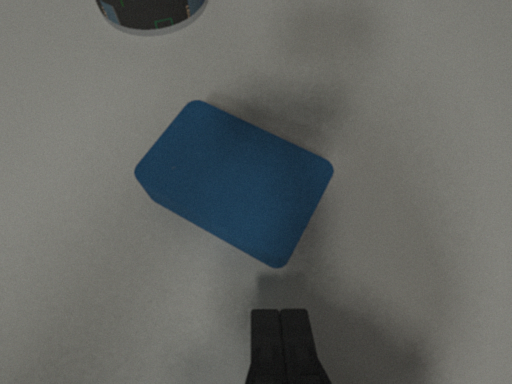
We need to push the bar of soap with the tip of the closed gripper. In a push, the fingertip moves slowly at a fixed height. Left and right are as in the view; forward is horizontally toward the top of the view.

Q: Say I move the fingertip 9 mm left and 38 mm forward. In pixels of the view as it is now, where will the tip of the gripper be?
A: (254, 231)

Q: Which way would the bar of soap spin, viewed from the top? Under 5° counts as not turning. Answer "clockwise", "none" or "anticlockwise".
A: anticlockwise
